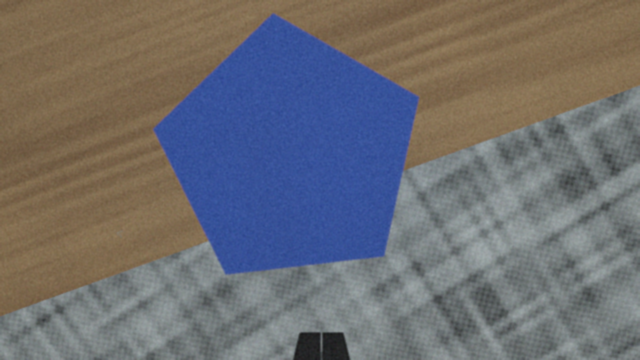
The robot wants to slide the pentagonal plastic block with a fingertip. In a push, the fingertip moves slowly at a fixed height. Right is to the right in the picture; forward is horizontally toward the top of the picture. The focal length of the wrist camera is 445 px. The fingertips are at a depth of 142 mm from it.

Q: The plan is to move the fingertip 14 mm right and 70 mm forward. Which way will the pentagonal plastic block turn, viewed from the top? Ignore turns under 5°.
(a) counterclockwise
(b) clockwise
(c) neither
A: a

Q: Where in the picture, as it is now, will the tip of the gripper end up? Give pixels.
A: (368, 128)

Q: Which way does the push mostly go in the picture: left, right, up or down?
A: up

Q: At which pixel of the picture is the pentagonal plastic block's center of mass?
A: (295, 152)
